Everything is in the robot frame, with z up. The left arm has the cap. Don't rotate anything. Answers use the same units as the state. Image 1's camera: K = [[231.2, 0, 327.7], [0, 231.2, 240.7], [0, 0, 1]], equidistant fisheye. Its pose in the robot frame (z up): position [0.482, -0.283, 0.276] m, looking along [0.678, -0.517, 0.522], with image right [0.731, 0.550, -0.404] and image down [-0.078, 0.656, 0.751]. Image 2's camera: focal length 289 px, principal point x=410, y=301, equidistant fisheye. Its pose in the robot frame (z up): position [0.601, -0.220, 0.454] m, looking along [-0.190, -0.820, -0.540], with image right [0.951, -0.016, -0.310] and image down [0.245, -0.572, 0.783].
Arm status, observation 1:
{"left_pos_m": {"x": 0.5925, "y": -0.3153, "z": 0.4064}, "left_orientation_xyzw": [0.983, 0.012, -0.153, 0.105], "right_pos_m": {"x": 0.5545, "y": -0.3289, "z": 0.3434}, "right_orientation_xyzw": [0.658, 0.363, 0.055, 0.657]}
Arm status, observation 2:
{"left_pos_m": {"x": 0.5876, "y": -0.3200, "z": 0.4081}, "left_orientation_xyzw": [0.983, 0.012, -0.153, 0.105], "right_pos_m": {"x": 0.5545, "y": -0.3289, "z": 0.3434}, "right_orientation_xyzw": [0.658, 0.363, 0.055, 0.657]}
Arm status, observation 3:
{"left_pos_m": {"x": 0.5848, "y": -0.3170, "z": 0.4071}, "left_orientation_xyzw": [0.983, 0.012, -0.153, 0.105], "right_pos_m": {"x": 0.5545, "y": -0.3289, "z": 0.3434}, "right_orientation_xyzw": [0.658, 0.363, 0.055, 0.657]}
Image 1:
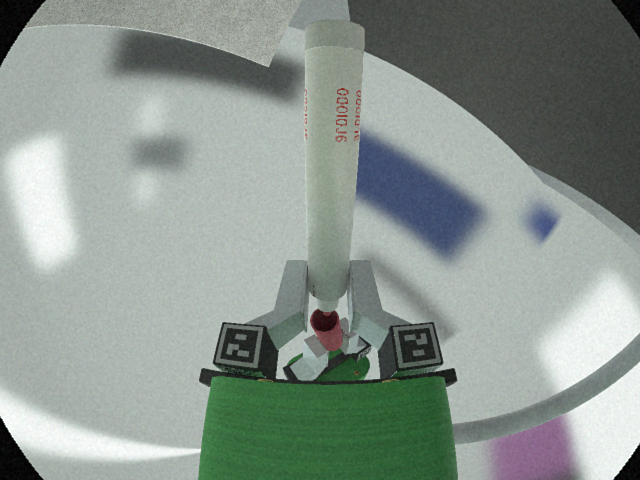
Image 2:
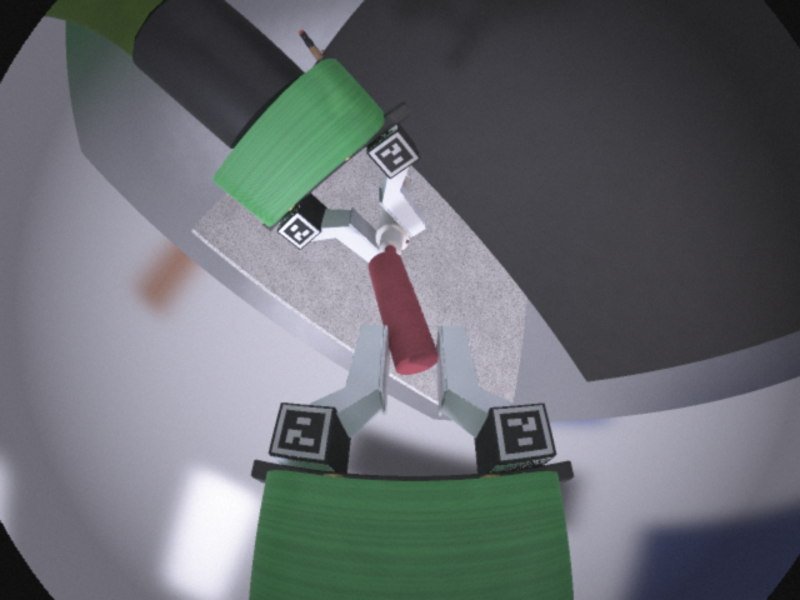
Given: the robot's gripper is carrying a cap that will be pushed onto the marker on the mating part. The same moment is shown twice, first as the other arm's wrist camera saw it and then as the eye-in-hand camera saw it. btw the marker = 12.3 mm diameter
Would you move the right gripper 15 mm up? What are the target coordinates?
{"x": 0.5545, "y": -0.3289, "z": 0.3584}
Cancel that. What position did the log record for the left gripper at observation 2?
{"x": 0.5876, "y": -0.3200, "z": 0.4081}
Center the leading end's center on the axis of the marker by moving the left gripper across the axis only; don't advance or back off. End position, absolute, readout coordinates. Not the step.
{"x": 0.5863, "y": -0.3170, "z": 0.4066}
